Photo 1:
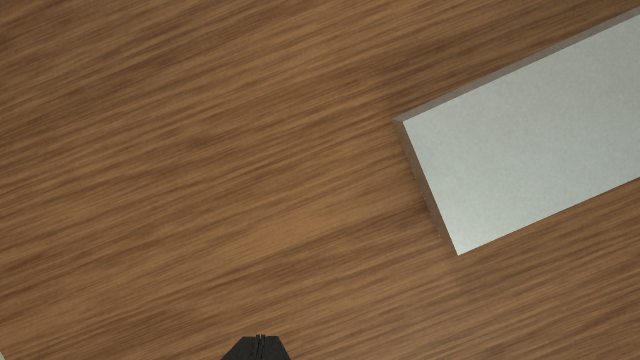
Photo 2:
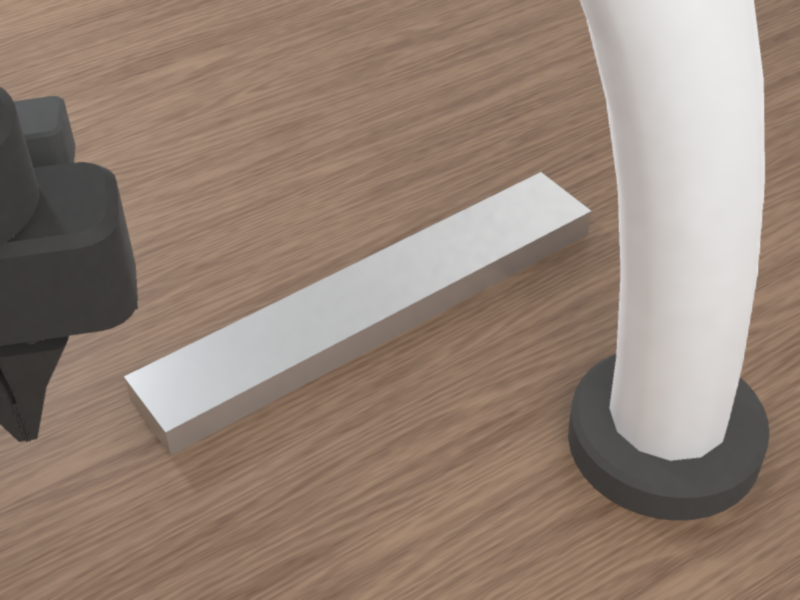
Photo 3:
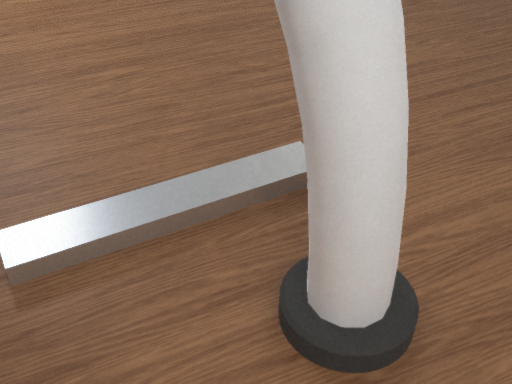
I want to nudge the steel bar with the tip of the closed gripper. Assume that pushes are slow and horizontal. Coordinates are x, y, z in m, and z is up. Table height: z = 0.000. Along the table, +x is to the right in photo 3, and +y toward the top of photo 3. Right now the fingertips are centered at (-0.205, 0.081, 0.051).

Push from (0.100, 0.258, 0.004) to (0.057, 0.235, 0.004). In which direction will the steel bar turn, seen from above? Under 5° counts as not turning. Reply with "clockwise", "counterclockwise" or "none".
none
